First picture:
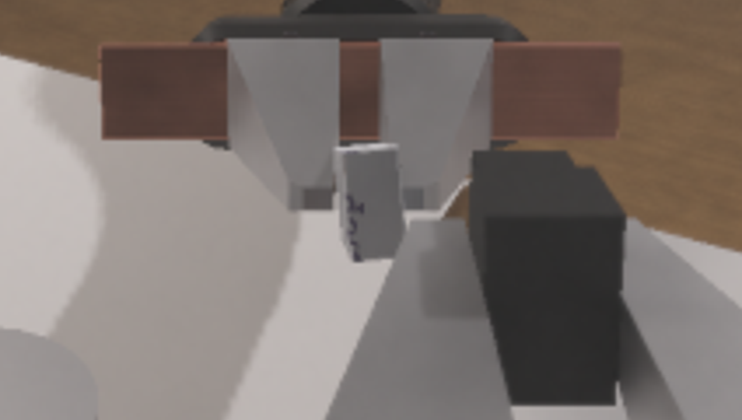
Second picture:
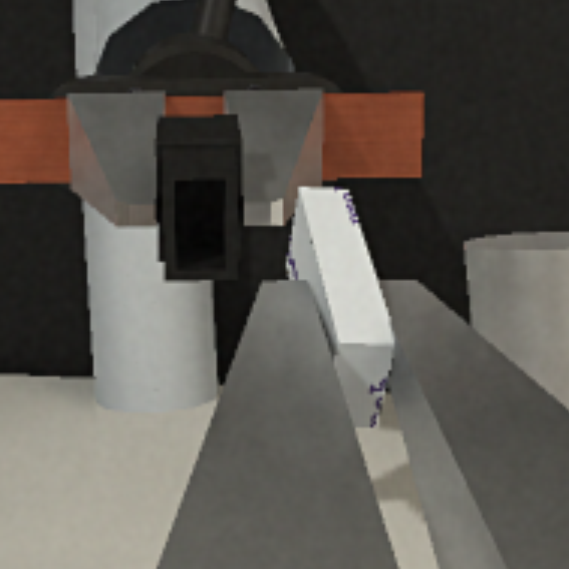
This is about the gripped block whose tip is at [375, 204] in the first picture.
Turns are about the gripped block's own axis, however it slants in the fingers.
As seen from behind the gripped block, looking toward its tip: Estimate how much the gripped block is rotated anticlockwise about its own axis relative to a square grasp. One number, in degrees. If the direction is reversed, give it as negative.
-6
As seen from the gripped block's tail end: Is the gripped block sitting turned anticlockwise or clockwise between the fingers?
Clockwise
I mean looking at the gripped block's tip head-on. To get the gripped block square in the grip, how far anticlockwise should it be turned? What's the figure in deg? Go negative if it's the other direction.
-6
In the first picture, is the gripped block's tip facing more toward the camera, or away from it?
Toward
